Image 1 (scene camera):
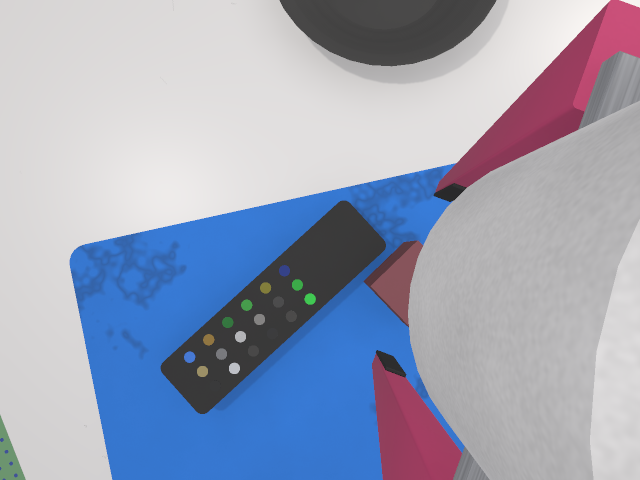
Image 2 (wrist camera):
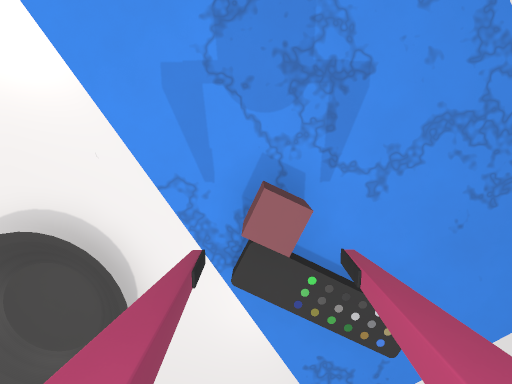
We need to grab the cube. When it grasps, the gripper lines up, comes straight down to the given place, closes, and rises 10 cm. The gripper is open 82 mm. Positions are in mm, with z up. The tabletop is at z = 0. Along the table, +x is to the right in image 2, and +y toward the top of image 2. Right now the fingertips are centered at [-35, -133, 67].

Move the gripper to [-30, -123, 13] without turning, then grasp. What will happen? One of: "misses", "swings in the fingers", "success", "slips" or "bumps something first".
success

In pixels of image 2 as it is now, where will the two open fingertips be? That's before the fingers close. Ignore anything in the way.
[224, 216] and [327, 215]

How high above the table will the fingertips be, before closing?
13 mm
